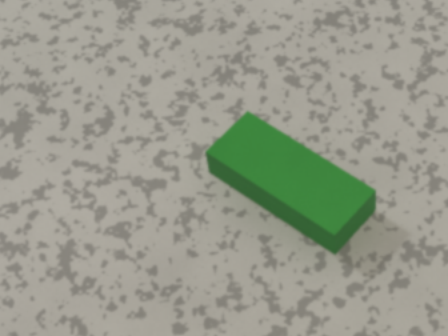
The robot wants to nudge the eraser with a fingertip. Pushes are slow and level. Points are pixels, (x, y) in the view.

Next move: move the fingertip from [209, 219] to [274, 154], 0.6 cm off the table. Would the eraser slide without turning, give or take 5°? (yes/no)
no
